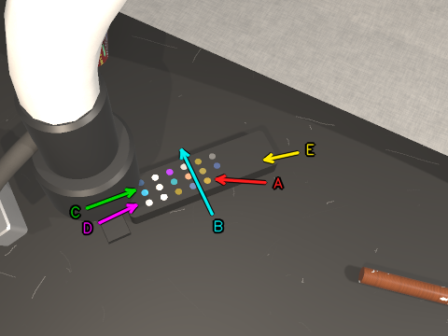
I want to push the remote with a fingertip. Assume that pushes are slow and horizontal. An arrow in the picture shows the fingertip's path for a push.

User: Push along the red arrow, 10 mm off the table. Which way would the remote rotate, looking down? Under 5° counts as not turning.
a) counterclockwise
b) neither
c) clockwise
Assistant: a
